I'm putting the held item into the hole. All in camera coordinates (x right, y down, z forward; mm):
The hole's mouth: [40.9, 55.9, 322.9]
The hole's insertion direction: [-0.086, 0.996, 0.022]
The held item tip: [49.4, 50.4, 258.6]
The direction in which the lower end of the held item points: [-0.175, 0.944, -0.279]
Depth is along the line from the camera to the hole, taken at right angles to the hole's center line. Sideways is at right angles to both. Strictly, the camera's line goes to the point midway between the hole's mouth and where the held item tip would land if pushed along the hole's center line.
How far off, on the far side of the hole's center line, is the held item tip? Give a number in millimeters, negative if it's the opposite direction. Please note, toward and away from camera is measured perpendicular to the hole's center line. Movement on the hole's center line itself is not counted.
-62.0
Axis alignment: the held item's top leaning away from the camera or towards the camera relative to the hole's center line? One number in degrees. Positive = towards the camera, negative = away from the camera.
-18
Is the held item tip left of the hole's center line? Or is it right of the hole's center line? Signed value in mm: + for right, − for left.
18.7
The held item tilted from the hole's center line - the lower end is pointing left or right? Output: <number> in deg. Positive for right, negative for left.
-2
